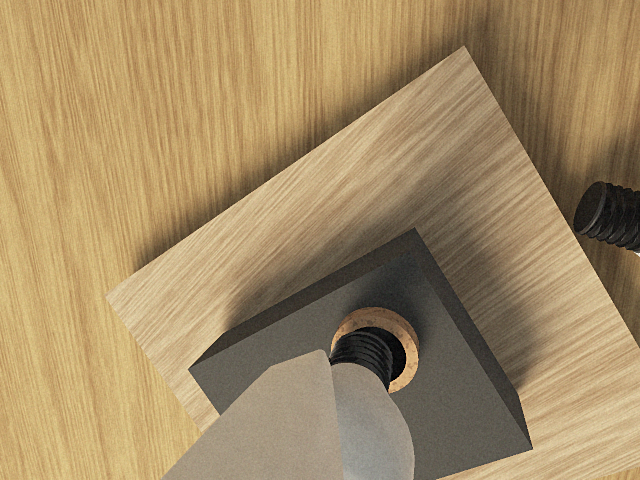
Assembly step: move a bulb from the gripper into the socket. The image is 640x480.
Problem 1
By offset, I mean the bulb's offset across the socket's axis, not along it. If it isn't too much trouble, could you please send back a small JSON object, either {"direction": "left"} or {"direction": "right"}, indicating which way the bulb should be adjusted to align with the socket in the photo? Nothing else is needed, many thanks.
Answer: {"direction": "right"}
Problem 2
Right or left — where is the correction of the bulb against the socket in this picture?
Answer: Right
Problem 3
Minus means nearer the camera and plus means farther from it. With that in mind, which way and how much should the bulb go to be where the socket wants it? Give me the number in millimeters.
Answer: +0.9 mm
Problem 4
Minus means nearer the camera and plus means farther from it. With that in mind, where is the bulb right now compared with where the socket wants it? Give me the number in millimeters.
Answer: -0.9 mm
